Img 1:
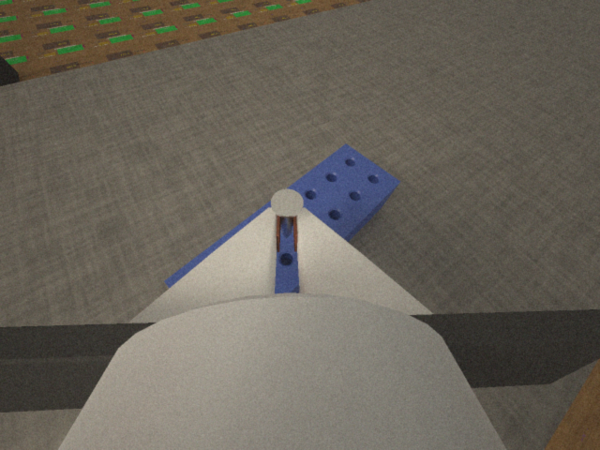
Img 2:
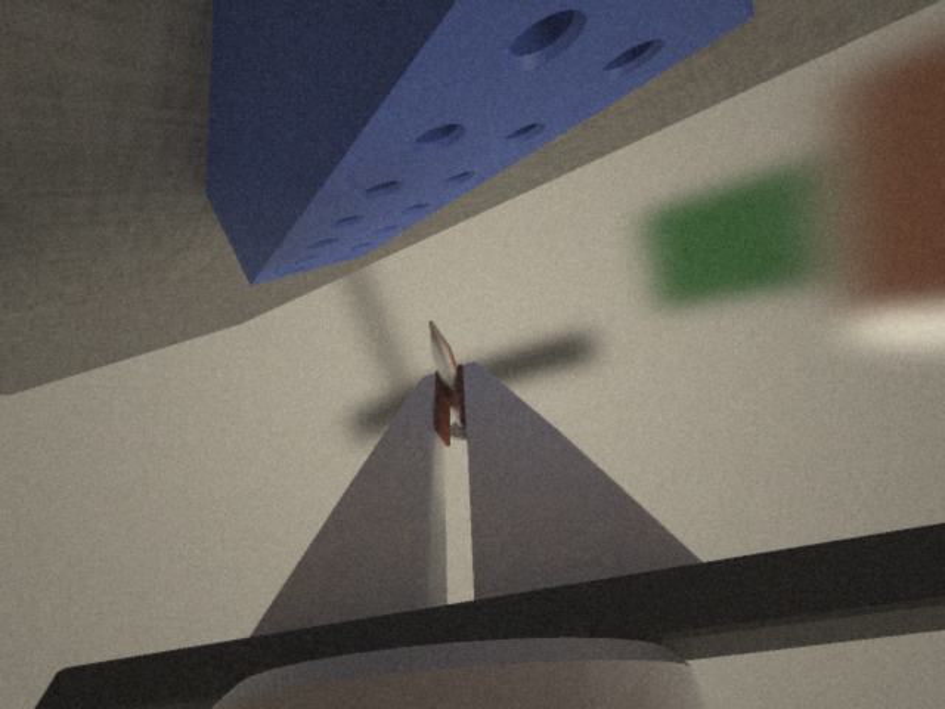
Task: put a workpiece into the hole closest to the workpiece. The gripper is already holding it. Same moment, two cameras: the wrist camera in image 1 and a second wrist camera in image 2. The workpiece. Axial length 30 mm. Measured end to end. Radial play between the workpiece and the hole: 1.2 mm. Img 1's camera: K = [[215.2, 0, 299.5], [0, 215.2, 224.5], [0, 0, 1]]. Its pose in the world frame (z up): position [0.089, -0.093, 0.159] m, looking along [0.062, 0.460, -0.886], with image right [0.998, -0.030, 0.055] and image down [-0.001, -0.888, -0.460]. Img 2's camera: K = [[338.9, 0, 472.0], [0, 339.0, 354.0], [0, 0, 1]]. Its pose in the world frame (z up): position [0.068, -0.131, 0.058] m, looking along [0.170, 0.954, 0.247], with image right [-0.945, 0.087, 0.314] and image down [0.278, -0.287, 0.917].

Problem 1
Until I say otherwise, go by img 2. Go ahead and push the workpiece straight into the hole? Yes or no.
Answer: Yes. It's lined up and straight, so guide it straight in.
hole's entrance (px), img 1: (286, 258)
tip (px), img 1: (286, 237)
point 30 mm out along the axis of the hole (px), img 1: (286, 237)
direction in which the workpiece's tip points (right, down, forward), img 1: [-0.06, 0.46, 0.89]
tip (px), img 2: (430, 320)
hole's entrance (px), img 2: (382, 190)
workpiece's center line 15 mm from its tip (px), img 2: (450, 377)
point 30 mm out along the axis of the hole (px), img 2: (430, 319)
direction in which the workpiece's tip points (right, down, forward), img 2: [-0.31, -0.92, -0.25]
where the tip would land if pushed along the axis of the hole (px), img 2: (382, 190)
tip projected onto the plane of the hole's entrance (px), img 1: (286, 258)
